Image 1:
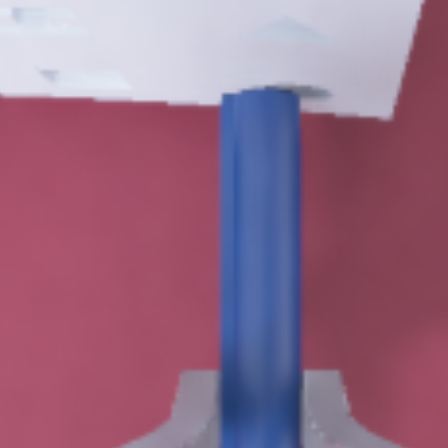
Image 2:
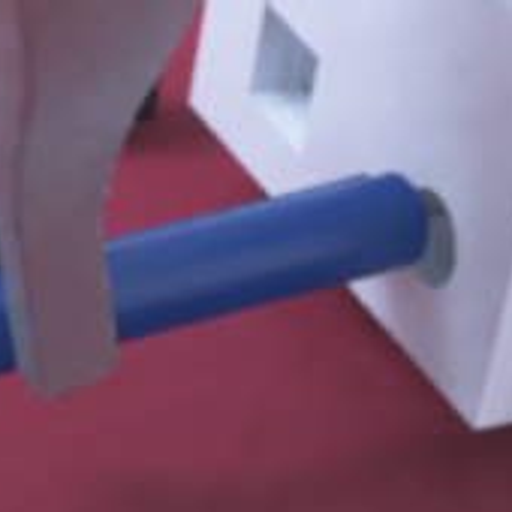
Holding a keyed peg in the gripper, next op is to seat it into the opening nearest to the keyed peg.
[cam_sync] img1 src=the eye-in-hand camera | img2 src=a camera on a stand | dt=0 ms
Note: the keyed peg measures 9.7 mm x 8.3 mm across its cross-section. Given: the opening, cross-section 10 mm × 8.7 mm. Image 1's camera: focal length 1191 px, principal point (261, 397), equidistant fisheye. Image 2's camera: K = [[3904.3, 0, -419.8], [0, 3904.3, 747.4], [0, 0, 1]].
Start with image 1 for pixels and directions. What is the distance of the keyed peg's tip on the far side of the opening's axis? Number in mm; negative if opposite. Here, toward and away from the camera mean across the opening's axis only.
0.6
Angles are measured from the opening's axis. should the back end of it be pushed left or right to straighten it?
left
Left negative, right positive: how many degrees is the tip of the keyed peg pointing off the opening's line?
-5°
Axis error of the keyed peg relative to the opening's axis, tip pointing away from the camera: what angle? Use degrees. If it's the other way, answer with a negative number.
0
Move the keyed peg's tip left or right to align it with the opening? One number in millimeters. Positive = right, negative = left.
3.7
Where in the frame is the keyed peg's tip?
(266, 94)
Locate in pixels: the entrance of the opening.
(296, 92)
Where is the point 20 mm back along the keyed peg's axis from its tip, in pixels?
(266, 257)
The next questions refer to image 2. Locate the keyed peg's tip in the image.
(402, 218)
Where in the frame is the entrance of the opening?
(429, 237)
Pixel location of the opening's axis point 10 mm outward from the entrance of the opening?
(325, 258)
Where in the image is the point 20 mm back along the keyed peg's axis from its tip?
(203, 270)
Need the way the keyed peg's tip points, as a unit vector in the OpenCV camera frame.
[0.90, -0.26, 0.34]
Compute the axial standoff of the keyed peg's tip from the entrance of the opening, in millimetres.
0.5
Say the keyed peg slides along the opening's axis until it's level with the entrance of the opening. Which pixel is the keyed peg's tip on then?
(406, 218)
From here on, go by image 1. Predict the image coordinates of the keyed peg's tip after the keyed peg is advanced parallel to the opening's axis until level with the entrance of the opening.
(266, 90)
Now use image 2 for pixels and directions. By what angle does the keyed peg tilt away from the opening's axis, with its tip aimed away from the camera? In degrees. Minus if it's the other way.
4
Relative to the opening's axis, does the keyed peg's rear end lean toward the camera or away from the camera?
toward
